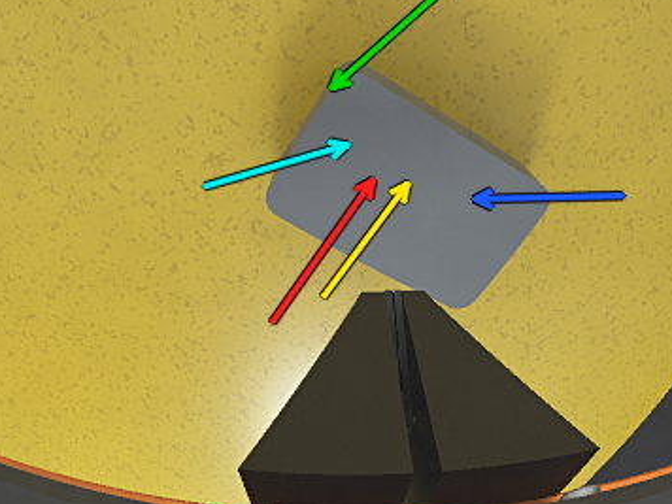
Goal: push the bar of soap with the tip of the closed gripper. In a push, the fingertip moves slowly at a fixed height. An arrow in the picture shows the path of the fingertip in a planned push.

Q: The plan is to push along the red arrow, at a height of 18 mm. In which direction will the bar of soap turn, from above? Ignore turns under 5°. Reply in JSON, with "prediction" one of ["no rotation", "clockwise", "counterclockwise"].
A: {"prediction": "clockwise"}
